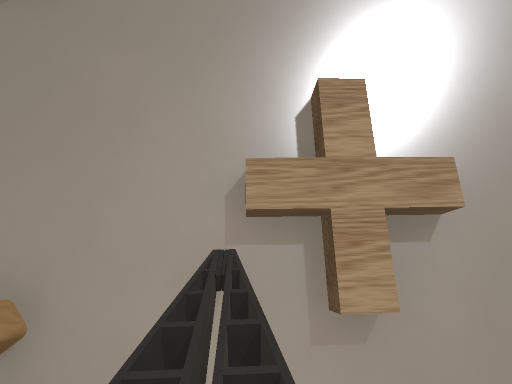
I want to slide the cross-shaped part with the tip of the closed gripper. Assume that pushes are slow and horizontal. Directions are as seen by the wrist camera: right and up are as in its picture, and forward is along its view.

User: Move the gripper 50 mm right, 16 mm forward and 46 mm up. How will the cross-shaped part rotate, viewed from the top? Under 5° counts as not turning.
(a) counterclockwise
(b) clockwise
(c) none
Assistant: b
